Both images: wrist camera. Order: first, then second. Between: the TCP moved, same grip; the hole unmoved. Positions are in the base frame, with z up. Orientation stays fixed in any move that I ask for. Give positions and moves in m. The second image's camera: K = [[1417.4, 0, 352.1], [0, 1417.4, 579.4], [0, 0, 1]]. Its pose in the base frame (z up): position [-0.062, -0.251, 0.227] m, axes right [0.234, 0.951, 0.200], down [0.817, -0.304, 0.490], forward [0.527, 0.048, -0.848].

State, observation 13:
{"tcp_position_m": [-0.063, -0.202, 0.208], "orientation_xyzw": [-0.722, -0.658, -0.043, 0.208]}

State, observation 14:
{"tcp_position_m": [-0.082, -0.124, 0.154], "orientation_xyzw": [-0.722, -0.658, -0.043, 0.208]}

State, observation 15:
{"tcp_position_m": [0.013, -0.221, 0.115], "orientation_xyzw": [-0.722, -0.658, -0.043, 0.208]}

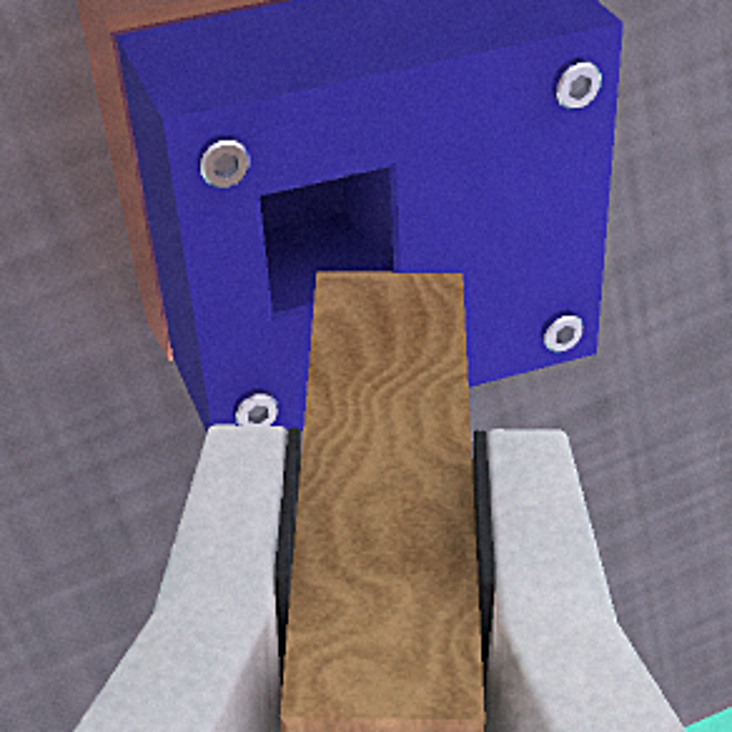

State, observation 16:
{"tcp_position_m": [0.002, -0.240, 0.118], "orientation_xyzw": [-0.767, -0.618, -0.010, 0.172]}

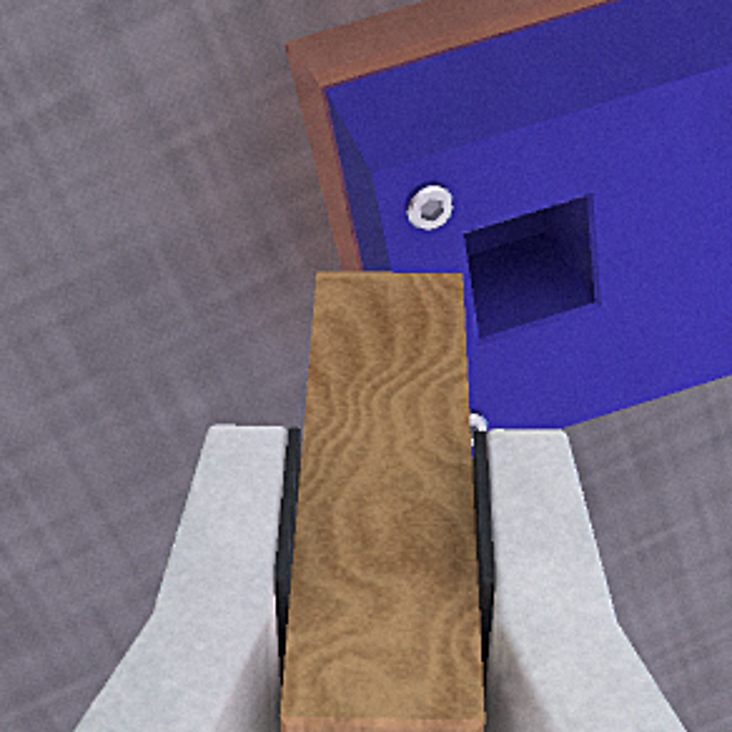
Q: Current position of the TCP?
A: [0.002, -0.240, 0.118]

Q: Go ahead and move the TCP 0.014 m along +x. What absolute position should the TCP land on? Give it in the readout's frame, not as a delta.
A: [0.016, -0.240, 0.118]

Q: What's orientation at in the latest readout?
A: [-0.767, -0.618, -0.010, 0.172]
